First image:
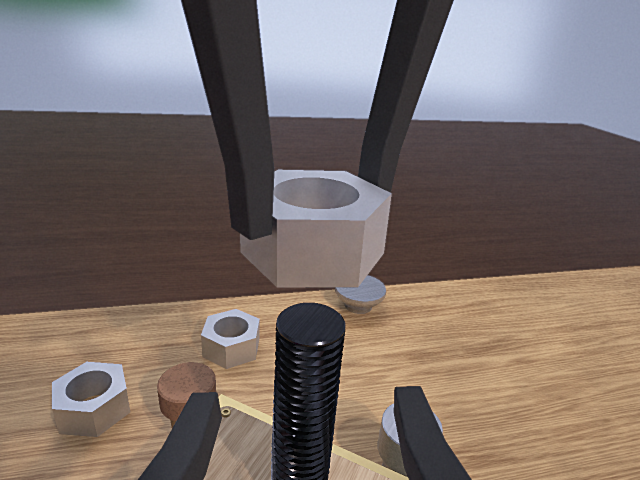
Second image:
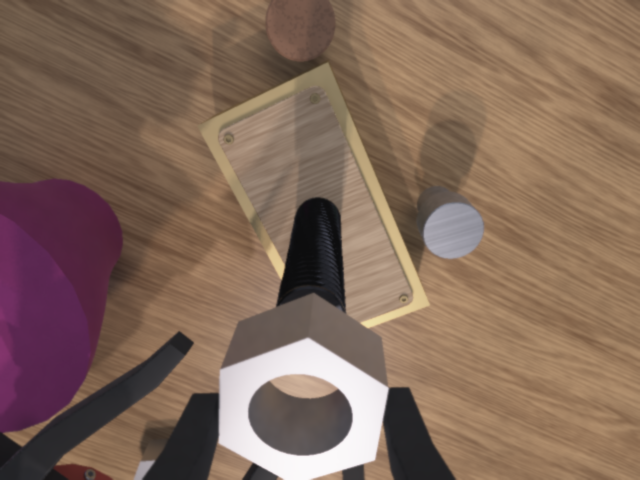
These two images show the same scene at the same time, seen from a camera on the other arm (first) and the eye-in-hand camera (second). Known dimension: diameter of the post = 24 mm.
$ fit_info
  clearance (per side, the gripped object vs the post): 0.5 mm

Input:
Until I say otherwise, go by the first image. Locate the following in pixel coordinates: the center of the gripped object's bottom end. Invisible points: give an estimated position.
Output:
(313, 253)

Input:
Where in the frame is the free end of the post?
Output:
(311, 321)

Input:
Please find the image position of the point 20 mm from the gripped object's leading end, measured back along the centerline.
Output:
(316, 193)

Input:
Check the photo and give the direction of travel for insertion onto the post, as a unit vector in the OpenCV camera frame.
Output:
[-0.07, 0.89, 0.45]

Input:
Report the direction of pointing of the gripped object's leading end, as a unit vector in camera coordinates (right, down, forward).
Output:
[-0.05, 0.88, 0.46]

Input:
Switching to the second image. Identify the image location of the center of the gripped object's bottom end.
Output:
(306, 362)

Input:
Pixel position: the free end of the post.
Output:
(310, 318)

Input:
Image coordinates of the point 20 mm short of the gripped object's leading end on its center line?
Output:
(300, 415)

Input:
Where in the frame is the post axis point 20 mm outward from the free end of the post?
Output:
(307, 356)

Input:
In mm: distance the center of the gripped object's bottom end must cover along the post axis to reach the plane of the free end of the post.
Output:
24.8 mm

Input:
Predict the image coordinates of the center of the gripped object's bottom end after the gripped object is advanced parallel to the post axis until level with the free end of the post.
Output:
(310, 314)

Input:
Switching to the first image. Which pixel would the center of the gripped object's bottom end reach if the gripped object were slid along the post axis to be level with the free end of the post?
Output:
(308, 318)

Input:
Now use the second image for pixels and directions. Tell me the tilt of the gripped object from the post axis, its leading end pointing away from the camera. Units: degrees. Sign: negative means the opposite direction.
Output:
0

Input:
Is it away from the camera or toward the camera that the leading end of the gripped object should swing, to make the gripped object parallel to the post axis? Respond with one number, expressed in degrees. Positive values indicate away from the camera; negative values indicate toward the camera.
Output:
0

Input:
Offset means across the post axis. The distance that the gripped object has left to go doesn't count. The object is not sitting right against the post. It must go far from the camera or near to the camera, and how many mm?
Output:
Far from the camera, by 1.4 mm.

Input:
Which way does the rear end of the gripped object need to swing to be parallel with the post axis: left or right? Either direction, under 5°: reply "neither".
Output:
neither

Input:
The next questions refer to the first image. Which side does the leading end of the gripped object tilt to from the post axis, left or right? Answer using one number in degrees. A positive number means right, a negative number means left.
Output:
1

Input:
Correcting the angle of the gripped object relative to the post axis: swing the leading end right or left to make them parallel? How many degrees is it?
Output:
Left, 1°
